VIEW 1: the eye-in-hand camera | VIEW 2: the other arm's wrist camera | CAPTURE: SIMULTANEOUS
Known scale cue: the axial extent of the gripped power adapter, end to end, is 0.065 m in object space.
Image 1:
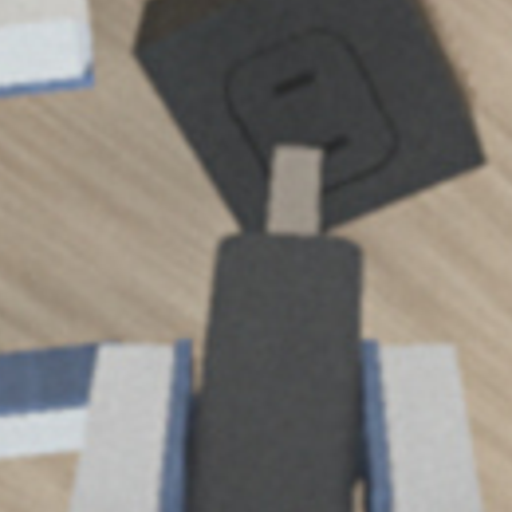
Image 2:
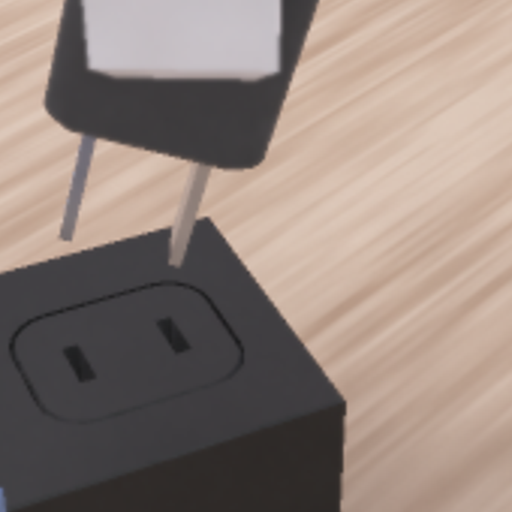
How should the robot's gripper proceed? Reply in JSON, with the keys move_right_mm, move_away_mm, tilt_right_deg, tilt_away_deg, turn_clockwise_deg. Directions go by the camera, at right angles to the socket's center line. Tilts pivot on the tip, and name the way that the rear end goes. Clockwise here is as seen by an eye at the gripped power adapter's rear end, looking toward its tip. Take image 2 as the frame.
{"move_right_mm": -0.6, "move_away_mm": 2.3, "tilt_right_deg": -15, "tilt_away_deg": 6, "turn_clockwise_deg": -27}
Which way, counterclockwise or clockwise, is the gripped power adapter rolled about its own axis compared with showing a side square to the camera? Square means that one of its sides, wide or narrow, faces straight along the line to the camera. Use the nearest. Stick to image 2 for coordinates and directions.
counterclockwise
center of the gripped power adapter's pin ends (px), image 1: x=298, y=181
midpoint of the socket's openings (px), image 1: x=311, y=116
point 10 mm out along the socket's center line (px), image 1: x=312, y=146
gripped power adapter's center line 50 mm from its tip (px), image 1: x=276, y=478
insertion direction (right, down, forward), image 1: [0.00, -0.56, 0.83]
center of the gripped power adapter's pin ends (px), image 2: x=122, y=237
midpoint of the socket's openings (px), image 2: x=126, y=349
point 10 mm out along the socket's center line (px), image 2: x=121, y=287
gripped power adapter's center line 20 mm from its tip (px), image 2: x=159, y=99
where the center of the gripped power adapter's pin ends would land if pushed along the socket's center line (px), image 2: x=132, y=361
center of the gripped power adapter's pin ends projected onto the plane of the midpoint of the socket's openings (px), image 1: x=297, y=121
